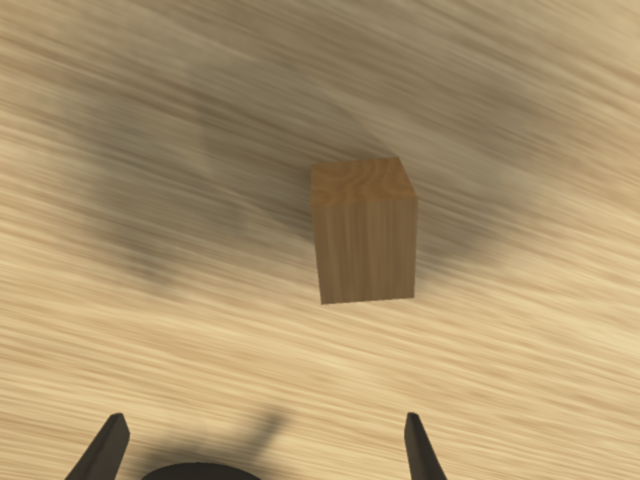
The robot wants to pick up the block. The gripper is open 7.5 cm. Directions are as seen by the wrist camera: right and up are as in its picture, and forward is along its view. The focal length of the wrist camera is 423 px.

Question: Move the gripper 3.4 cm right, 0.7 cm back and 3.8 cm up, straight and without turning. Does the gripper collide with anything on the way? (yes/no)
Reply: no

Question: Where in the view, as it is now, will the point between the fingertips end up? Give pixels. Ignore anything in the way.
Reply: (396, 283)

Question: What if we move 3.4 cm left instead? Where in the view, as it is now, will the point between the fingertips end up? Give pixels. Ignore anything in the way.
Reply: (138, 423)

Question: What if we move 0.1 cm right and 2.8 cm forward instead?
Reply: (280, 386)
